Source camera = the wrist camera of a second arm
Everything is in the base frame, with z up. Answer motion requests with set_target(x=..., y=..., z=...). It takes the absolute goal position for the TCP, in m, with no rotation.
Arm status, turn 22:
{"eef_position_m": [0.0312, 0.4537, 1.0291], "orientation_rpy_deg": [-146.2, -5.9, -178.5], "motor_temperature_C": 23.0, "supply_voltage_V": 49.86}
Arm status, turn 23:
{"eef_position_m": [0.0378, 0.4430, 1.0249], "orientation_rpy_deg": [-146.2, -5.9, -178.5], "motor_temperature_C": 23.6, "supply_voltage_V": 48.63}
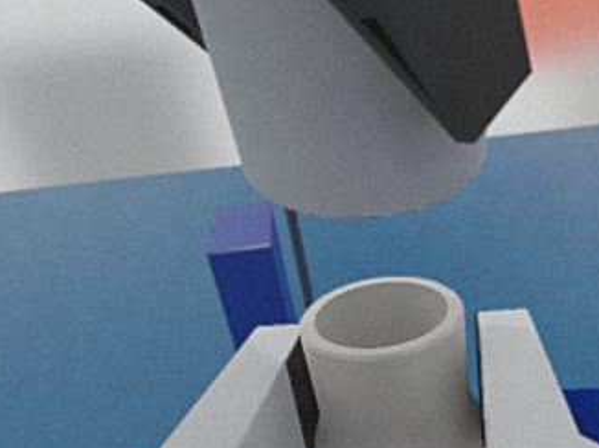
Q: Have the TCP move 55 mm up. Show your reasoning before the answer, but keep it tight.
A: Now at [0.0378, 0.4430, 1.0249]
Move by [0.0000, 0.0000, 0.0550]
x: 0.0378 + 0.0000 = 0.0378
y: 0.4430 + 0.0000 = 0.4430
z: 1.0249 + 0.0550 = 1.0799
So: set_target(x=0.0378, y=0.4430, z=1.0799)
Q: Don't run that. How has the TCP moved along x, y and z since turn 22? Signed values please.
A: [0.0066, -0.0107, -0.0042]
